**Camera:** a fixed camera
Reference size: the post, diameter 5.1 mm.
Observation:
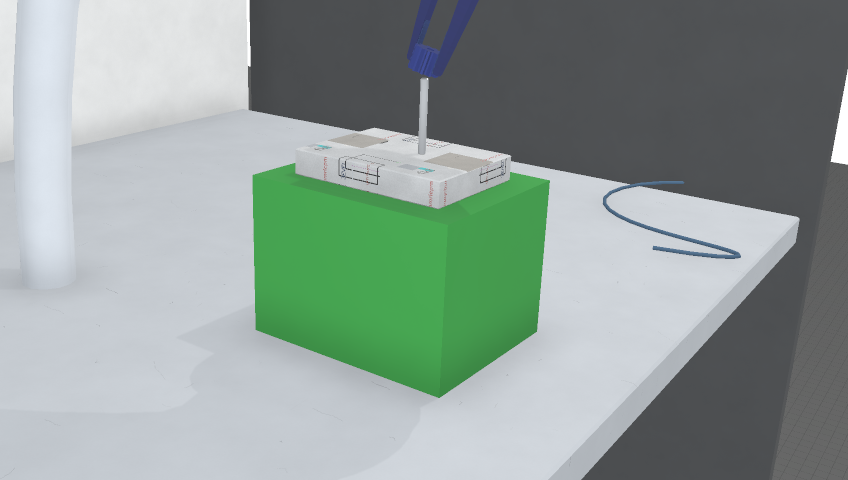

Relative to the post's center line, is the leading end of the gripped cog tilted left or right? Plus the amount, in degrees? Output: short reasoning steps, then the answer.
Leading end at [422, 71]
10 mm back along its center line: [428, 57]
If it were straight, that would be at [423, 56]
The difference has a component of 4.8 px right
At about 1.57 px/mm, that's 4.8 / 1.57 = 3.1 mm
Its rear end leans asin(3.1 / 10) = 18° that way, so its leading end points left
Final answer: Left, 18°

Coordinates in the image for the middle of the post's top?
[424, 78]

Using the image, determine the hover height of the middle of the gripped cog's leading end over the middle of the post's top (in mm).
4.5 mm

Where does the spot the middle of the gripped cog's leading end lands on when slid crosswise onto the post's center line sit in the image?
[424, 71]

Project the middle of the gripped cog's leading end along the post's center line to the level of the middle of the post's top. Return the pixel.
[422, 78]
